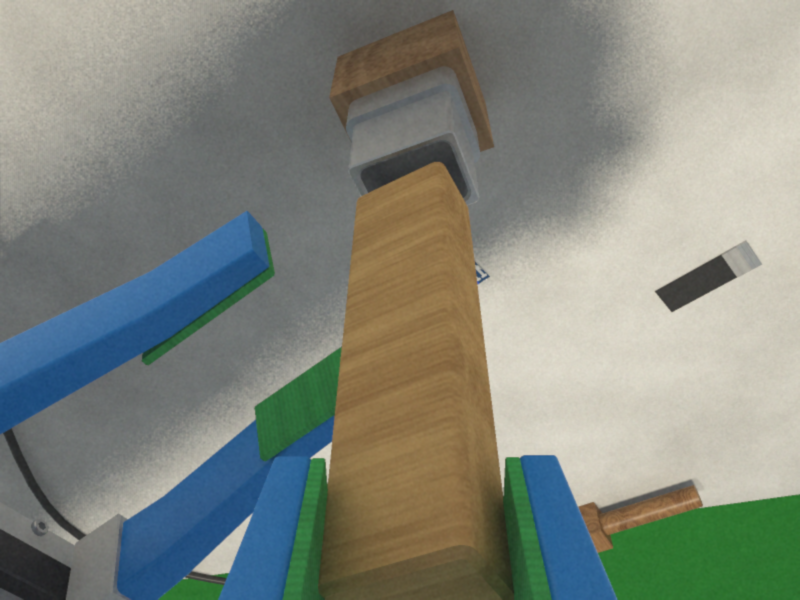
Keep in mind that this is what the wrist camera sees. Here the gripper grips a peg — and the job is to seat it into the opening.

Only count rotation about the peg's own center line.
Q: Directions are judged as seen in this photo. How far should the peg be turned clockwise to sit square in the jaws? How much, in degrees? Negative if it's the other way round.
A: 27.3
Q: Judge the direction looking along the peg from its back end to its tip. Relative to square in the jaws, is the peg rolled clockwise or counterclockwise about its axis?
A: Counterclockwise
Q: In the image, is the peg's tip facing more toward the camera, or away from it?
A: Away
